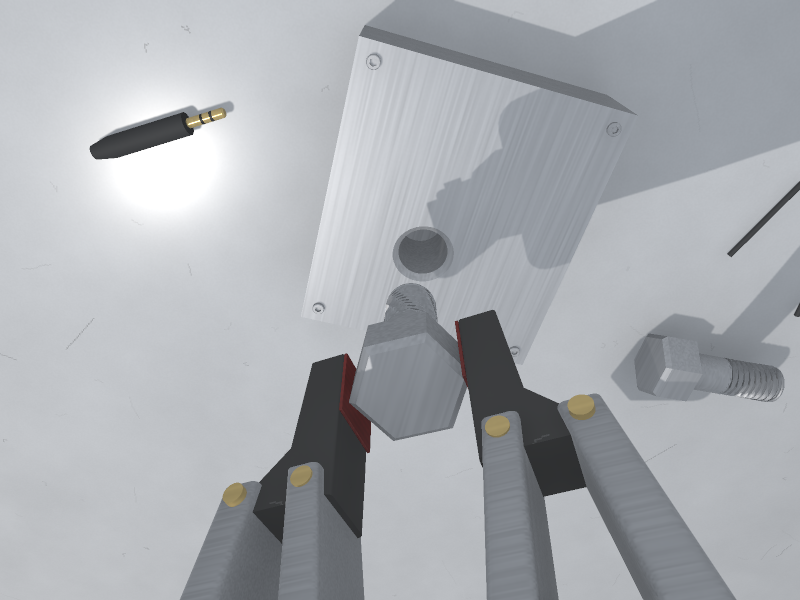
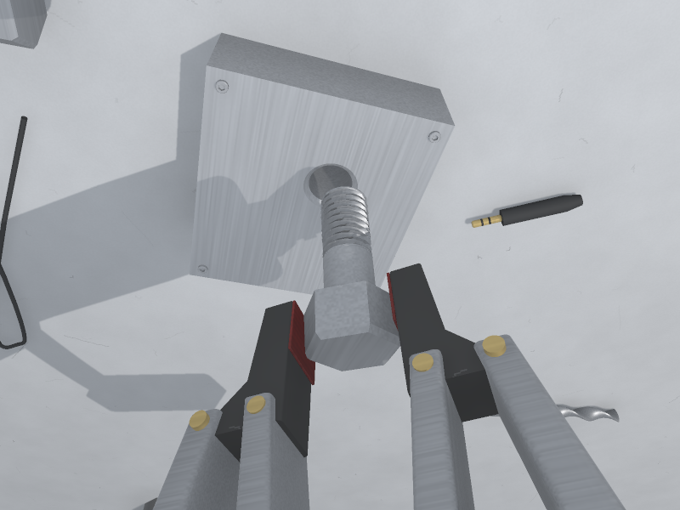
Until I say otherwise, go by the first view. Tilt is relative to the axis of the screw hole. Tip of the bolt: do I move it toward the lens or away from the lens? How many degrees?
Toward the lens, 11°

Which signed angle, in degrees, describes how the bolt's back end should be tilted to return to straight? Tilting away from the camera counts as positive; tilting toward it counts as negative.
+11°

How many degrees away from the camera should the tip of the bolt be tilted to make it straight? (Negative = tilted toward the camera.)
-11°

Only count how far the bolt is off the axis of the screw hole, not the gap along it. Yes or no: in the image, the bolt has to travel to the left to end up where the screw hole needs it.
No

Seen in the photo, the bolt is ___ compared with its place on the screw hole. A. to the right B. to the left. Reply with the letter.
B

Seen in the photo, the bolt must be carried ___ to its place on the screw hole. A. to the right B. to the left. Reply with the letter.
A

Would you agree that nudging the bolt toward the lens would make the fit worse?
No
